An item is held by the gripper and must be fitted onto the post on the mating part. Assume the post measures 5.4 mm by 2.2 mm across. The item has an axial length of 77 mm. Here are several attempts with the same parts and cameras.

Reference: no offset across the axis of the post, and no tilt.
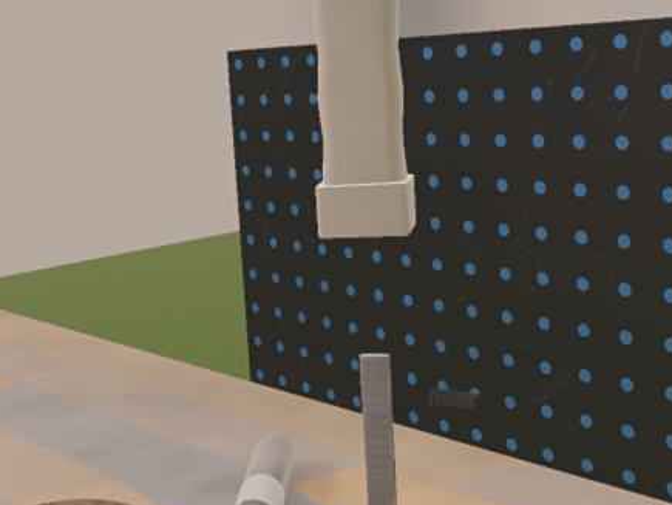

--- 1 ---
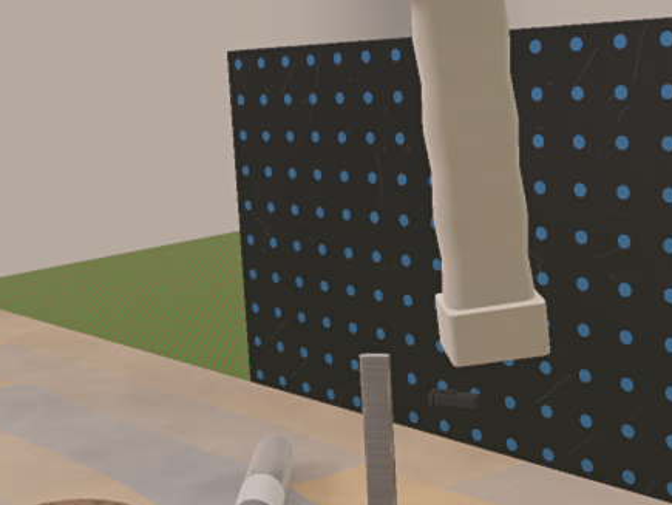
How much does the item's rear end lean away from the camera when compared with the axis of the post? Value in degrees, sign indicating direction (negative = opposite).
-6

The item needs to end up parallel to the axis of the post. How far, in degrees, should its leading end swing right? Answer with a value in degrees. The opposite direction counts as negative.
-4

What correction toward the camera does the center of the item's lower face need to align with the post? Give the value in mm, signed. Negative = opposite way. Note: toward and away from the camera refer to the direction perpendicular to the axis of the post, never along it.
-8.6

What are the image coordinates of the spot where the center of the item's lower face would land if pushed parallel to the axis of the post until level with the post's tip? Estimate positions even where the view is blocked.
(494, 366)

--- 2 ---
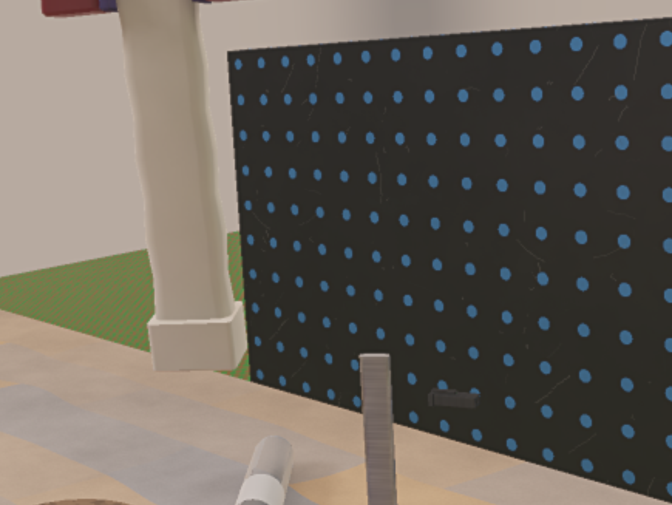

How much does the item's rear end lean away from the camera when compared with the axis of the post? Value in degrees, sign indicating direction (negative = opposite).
-5

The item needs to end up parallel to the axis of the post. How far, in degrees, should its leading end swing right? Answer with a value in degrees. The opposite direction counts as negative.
-2

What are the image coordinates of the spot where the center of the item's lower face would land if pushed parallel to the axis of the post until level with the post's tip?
(201, 364)

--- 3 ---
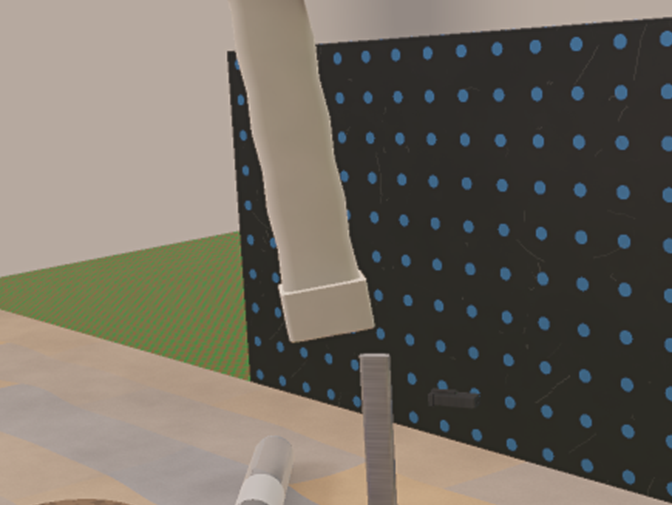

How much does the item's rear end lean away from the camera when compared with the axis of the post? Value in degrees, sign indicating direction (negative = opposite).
1

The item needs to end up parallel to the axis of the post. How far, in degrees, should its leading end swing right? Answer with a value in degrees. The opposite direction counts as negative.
-7

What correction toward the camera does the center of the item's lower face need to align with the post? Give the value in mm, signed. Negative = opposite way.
8.2

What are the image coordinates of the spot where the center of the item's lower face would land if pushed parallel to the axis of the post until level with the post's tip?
(331, 345)

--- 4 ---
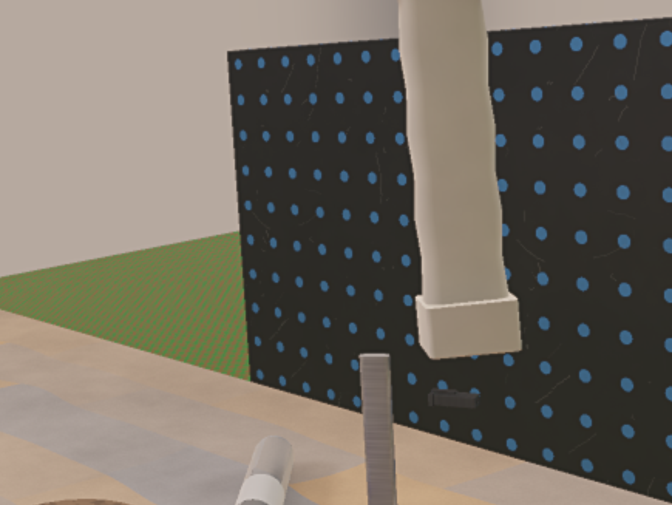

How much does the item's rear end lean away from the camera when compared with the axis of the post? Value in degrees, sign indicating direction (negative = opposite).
1

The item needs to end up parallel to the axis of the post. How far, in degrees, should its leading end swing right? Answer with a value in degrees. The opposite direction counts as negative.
-2

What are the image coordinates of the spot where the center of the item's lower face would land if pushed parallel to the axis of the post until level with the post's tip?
(469, 350)

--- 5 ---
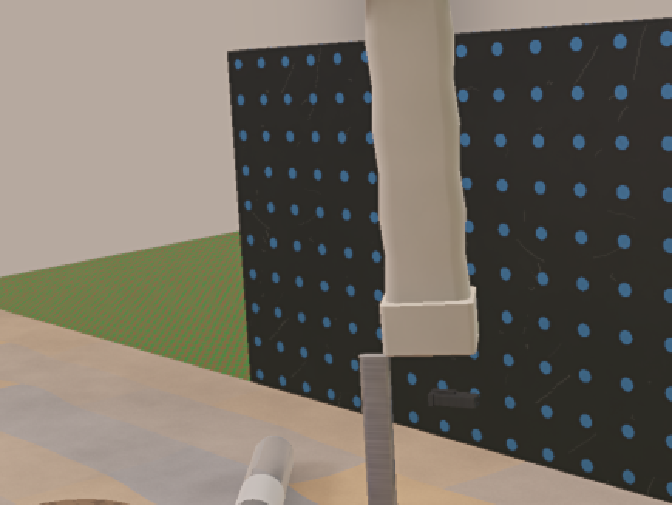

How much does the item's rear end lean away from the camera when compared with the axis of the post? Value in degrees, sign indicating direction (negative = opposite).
-1

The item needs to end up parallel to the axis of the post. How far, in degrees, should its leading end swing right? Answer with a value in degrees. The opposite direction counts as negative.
-1

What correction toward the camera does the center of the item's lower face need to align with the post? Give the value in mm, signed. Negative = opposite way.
-1.1

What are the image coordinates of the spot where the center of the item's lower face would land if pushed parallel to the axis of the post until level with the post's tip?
(432, 355)

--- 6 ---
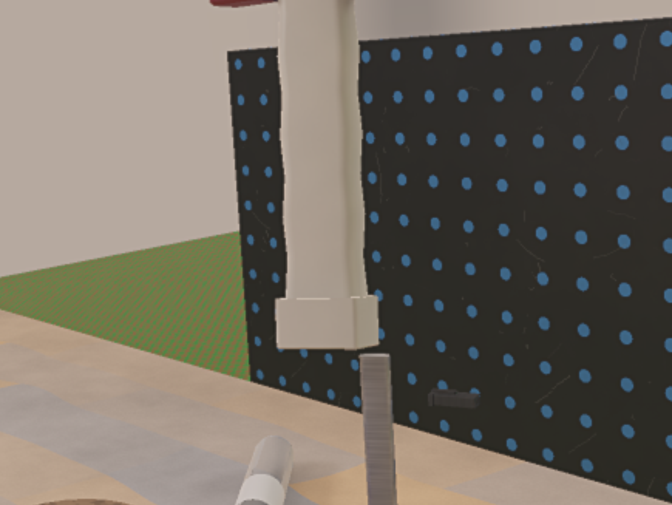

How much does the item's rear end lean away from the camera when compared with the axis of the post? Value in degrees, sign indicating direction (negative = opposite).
10

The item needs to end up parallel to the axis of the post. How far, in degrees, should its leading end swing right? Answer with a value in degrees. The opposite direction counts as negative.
1

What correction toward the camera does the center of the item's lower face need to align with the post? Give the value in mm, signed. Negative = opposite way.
2.0

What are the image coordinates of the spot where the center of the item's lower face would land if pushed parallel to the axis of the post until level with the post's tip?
(328, 354)

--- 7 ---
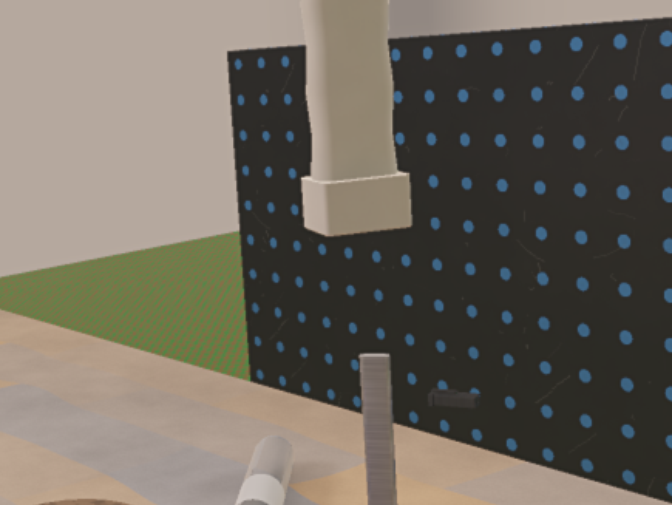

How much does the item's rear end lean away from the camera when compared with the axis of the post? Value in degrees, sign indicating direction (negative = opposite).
0

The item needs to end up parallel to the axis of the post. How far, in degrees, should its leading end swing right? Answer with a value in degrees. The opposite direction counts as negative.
0

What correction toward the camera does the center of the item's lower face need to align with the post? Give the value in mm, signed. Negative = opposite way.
-2.7

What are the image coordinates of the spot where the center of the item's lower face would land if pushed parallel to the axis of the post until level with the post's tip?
(364, 359)
